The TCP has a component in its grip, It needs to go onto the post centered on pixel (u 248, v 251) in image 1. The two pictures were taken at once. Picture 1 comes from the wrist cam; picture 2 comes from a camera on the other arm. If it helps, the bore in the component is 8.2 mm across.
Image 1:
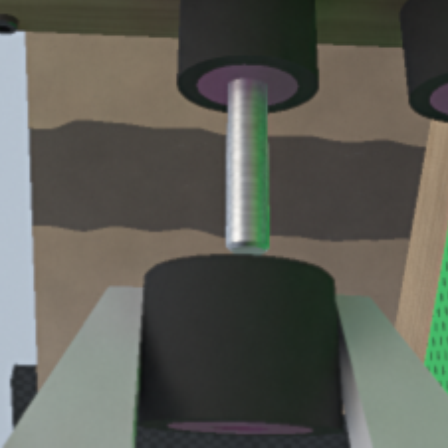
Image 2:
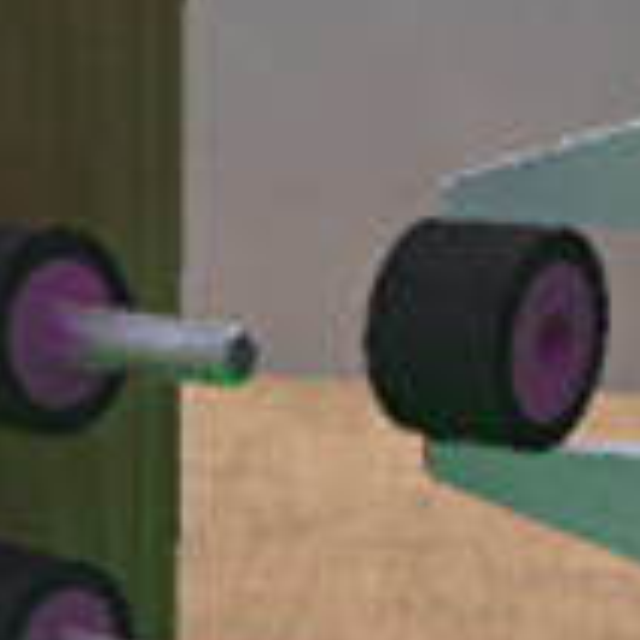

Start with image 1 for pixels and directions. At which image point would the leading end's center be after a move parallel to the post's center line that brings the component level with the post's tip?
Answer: (238,207)

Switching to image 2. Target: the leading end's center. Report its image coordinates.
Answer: (423,326)

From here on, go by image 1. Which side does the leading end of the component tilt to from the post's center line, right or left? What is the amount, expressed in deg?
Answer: Left, 1°

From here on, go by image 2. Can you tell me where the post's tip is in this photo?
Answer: (241,358)

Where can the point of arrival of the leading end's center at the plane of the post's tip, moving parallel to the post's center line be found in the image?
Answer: (361,319)

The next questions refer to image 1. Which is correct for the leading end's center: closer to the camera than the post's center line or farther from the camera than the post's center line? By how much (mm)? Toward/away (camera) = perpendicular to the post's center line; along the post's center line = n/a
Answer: Closer, 26 mm

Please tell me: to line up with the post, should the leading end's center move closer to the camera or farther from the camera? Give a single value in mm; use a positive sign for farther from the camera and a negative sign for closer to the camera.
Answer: +26

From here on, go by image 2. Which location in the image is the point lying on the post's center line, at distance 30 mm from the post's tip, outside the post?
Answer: (432,384)

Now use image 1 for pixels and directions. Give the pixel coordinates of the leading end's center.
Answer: (238,275)

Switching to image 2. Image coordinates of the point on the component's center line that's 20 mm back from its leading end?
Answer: (548,342)

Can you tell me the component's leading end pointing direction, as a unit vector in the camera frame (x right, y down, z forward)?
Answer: [-0.78, -0.25, 0.57]

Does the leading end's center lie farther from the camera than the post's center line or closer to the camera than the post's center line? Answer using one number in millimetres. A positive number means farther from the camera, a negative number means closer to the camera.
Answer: +25

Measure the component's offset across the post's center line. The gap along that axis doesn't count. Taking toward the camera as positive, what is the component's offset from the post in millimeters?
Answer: -25 mm

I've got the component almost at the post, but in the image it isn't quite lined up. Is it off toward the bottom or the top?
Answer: top

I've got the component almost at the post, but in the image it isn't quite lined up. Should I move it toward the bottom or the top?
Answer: bottom
